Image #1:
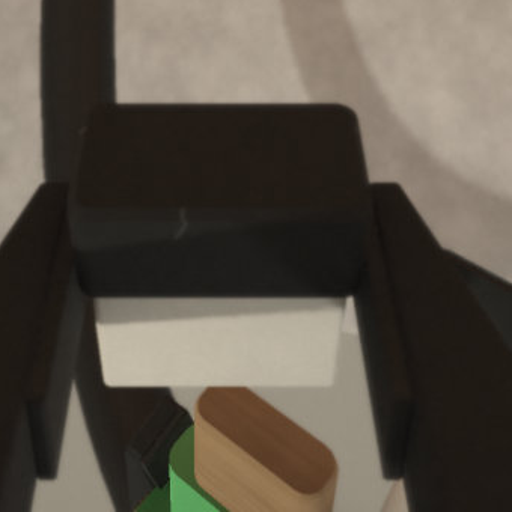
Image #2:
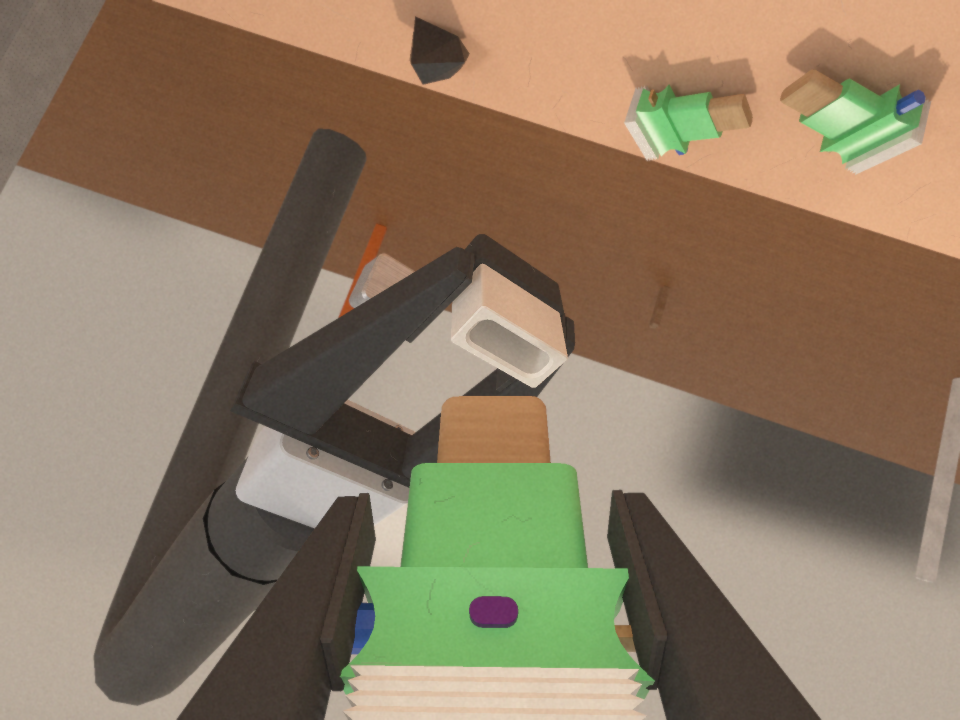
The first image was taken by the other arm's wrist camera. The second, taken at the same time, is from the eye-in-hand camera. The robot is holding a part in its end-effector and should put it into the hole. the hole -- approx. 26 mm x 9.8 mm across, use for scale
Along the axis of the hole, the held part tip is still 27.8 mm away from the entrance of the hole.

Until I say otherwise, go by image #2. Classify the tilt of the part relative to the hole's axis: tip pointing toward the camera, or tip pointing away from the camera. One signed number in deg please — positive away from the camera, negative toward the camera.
-3
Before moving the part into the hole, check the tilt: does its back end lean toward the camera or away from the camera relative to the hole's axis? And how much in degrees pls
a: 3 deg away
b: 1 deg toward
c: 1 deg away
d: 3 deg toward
a
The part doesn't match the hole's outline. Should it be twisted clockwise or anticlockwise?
clockwise
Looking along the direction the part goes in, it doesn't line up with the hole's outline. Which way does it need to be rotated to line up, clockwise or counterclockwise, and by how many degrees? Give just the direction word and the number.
clockwise 39
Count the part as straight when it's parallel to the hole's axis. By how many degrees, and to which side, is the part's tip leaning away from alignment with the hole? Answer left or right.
2 degrees, right
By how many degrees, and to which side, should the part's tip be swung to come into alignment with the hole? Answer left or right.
2 degrees, left
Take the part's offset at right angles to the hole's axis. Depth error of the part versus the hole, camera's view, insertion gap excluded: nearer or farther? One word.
nearer
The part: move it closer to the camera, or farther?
Farther
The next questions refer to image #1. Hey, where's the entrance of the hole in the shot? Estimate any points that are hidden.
(219, 335)
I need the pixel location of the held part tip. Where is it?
(264, 432)
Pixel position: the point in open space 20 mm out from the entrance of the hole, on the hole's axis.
(219, 408)
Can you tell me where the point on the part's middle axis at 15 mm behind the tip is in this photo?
(261, 482)
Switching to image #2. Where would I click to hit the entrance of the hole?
(510, 350)
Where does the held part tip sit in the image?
(493, 408)
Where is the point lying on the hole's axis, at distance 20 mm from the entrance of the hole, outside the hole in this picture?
(514, 399)
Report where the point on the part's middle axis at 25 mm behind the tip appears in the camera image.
(493, 495)
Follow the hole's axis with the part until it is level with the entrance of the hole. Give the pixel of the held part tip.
(490, 337)
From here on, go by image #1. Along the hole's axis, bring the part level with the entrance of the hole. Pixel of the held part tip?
(270, 333)
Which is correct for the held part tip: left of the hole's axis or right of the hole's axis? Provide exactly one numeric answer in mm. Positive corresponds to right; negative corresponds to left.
7.3
